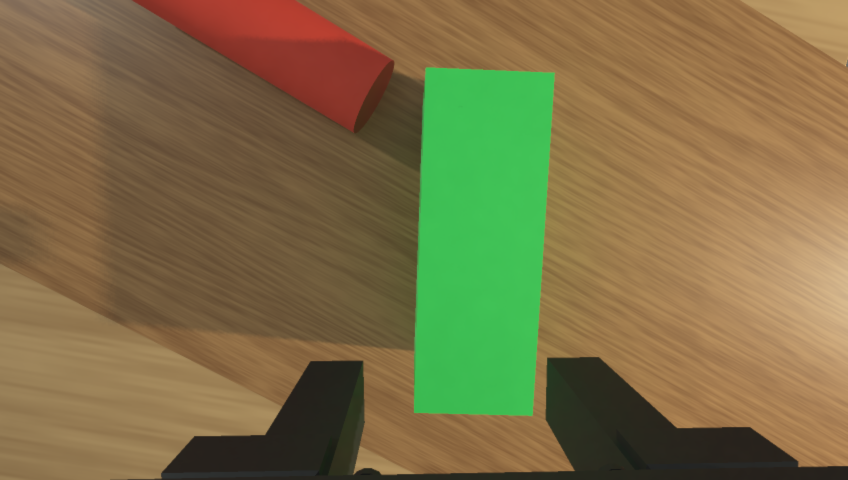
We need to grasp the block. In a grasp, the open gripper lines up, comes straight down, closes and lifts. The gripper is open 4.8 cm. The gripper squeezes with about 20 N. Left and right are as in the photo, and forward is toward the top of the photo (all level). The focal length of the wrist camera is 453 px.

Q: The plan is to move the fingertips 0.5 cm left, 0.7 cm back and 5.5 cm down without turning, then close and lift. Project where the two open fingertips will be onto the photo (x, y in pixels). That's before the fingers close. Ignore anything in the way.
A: (368, 344) and (492, 342)

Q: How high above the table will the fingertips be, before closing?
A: 3.1 cm

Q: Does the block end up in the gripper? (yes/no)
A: no
